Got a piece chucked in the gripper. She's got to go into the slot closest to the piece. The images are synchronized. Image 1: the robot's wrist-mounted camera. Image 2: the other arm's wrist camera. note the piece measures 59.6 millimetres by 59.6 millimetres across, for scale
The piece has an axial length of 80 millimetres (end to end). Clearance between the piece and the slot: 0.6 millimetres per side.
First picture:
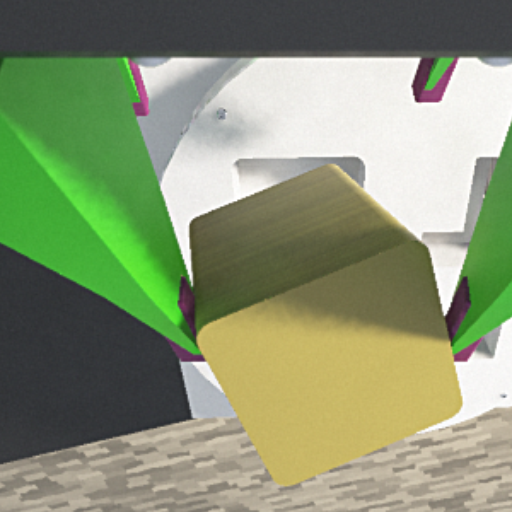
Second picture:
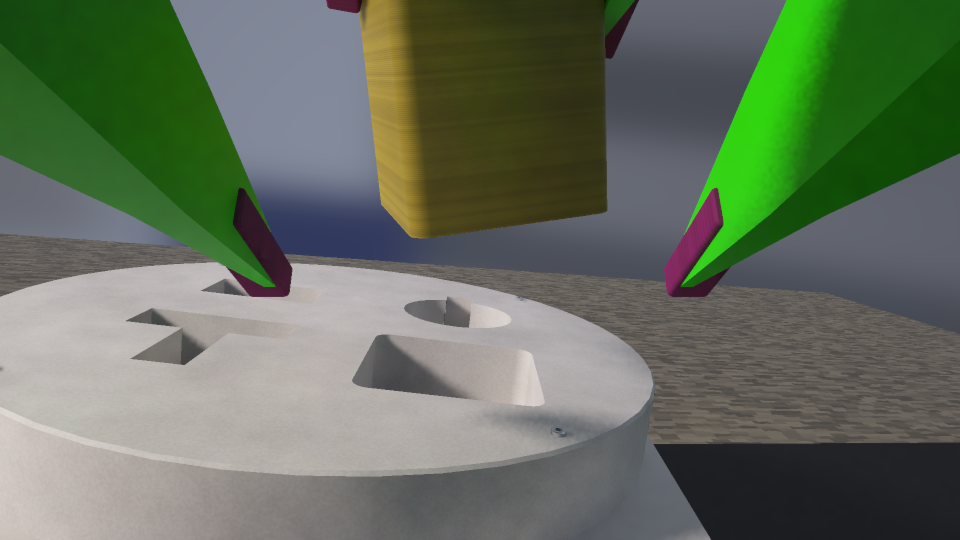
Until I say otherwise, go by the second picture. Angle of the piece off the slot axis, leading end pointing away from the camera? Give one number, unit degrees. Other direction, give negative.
8
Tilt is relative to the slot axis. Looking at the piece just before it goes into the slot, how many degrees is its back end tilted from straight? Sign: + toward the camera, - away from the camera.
+8°
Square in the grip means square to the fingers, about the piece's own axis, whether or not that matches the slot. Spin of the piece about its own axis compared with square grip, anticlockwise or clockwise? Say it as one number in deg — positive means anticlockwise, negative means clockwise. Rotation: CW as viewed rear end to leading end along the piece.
18
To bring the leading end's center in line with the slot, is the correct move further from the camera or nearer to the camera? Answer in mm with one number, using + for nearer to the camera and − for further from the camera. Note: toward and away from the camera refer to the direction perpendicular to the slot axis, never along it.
-10.6
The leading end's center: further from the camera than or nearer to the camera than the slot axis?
Nearer
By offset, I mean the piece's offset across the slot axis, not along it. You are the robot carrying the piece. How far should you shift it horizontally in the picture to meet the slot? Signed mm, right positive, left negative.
-4.9 mm
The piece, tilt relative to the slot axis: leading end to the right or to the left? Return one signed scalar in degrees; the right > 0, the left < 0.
11
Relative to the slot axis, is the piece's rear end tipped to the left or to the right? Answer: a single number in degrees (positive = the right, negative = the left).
-11
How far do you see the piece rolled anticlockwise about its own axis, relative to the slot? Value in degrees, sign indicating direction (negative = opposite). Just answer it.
17
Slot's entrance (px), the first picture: (300, 219)
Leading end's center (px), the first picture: (289, 262)
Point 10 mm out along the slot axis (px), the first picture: (300, 229)
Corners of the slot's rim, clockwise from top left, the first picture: (230, 158), (366, 156), (360, 272), (243, 275)
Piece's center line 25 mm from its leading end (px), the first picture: (302, 289)
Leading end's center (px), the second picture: (485, 206)
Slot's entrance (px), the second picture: (451, 365)
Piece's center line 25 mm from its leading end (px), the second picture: (480, 127)
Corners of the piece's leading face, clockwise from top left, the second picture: (378, 201), (537, 181), (613, 211), (413, 240)
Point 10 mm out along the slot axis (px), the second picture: (454, 338)
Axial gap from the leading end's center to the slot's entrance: 57.6 mm
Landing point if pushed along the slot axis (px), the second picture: (464, 377)
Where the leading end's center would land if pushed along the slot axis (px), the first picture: (289, 199)
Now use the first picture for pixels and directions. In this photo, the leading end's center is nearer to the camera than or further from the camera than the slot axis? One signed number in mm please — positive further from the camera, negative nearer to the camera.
-10.5
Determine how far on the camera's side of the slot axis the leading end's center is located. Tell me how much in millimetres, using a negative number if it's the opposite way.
10.5
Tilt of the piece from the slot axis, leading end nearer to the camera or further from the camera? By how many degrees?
8 deg further
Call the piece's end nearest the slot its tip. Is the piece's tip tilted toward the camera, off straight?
No.
